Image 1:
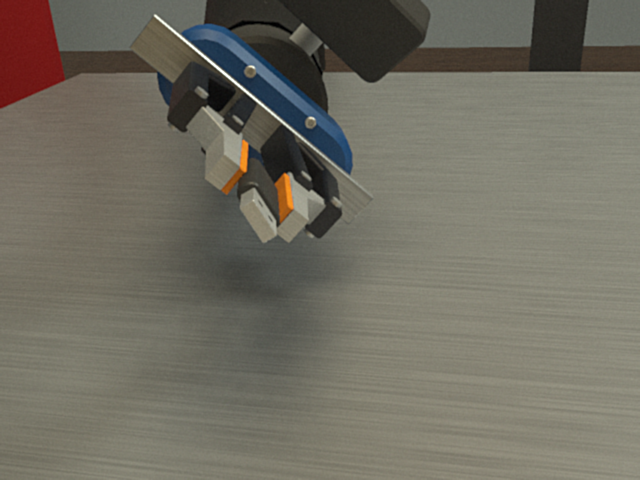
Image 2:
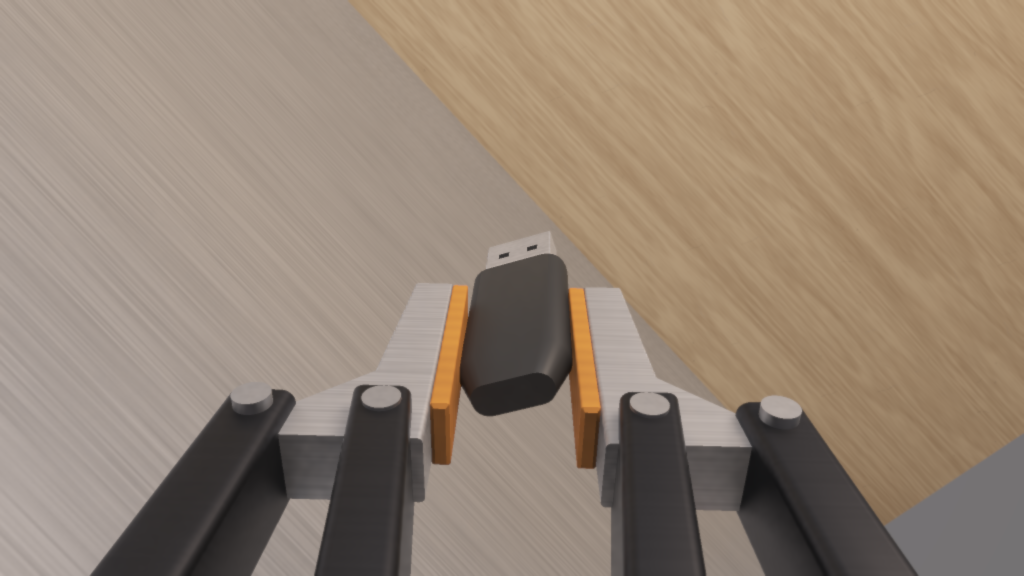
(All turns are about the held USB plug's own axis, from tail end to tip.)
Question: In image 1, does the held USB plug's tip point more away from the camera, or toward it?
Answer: Toward

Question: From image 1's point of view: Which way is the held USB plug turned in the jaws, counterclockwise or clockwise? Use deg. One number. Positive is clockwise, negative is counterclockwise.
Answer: 18.9

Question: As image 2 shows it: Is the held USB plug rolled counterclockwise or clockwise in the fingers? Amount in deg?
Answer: 18.9° counterclockwise
